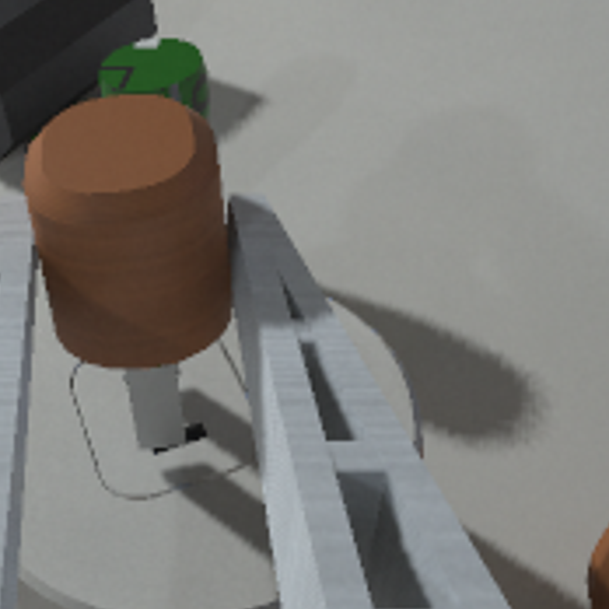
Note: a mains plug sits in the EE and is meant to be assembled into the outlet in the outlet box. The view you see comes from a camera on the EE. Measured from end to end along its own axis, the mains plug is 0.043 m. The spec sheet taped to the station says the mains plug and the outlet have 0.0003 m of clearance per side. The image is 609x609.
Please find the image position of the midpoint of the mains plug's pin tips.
(160, 409)
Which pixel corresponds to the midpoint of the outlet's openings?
(163, 405)
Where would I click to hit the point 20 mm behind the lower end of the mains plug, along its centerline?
(142, 296)
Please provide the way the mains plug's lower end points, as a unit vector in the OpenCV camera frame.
[0.15, 0.85, 0.51]
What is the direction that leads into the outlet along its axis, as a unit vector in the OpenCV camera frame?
[0.18, 0.83, 0.53]
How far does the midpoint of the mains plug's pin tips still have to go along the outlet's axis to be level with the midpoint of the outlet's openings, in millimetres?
1.8 mm
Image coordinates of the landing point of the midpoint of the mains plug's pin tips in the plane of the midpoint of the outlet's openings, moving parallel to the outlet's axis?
(162, 418)
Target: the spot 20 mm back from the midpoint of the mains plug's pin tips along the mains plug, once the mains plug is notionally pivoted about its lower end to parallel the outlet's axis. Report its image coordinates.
(136, 300)
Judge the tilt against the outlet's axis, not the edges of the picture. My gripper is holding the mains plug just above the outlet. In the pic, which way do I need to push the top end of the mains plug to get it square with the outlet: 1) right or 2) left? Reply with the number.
2
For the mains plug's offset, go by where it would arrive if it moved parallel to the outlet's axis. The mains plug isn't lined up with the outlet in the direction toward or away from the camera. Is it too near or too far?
Too near
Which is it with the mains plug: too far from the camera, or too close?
Too close to the camera, 2.4 mm.
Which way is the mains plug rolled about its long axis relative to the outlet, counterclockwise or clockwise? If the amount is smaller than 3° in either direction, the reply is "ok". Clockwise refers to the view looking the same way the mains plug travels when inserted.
clockwise
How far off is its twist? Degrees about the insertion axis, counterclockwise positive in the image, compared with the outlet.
-13.5
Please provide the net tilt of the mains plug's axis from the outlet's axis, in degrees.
2.7
